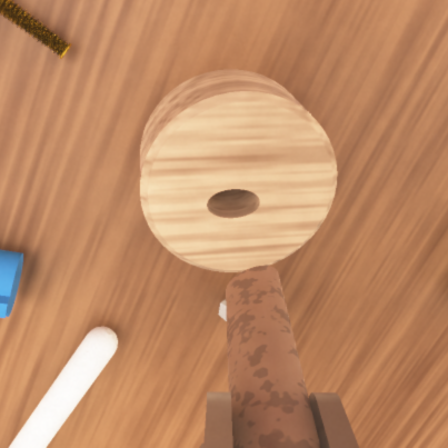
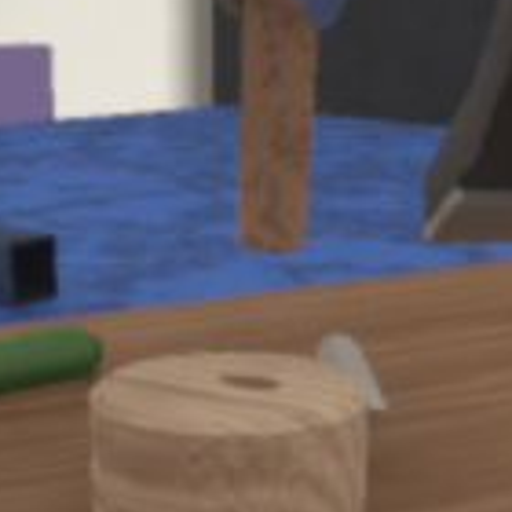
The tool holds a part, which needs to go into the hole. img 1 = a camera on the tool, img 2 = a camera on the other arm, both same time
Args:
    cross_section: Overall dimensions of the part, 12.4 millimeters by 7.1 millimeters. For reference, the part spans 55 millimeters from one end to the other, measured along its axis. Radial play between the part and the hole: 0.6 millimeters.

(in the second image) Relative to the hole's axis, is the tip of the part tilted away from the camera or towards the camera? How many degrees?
away, 10.9 deg

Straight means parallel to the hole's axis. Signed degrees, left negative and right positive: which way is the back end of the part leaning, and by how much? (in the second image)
+1.5°

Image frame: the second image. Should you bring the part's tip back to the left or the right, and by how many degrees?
The right, 1.5°

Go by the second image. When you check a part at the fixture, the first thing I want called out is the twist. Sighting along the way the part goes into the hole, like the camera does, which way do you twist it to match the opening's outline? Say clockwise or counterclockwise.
clockwise

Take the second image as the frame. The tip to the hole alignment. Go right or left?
left

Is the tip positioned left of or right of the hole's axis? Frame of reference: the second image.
right

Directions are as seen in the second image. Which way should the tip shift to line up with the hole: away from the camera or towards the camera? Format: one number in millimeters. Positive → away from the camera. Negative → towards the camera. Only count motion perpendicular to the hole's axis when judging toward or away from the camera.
-6.1
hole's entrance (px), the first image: [233, 203]
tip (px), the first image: [251, 282]
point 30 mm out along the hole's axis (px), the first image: [257, 272]
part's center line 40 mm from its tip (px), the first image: [269, 415]
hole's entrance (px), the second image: [247, 381]
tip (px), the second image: [270, 245]
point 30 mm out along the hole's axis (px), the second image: [249, 214]
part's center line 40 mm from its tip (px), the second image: [280, 11]
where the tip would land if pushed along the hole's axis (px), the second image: [269, 372]
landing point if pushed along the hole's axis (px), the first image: [234, 228]
